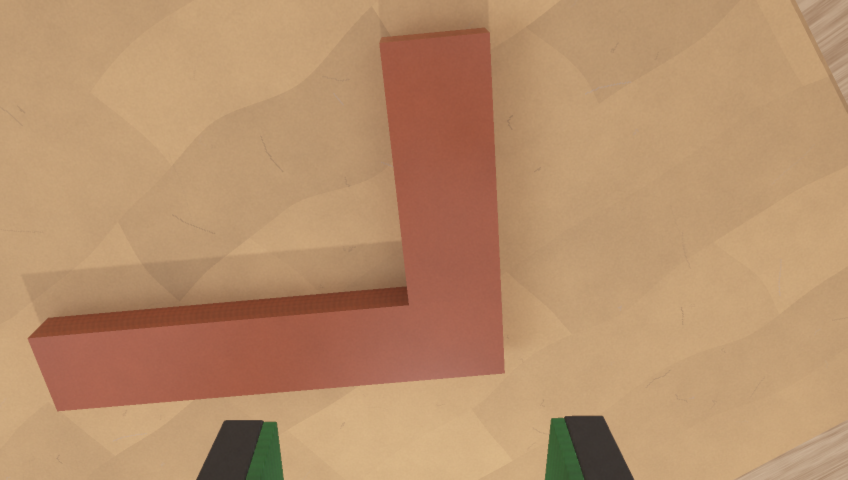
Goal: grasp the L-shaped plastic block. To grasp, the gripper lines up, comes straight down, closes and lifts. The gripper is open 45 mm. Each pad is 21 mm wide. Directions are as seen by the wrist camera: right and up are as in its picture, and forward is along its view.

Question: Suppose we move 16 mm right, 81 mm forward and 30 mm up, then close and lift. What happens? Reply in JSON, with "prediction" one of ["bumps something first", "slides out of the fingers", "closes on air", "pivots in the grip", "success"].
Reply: {"prediction": "closes on air"}

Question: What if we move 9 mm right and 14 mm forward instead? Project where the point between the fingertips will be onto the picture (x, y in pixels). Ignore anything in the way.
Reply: [460, 441]

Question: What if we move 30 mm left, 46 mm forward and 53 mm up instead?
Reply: [292, 181]

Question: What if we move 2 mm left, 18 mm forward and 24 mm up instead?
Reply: [406, 313]

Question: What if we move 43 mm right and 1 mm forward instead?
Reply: [662, 464]
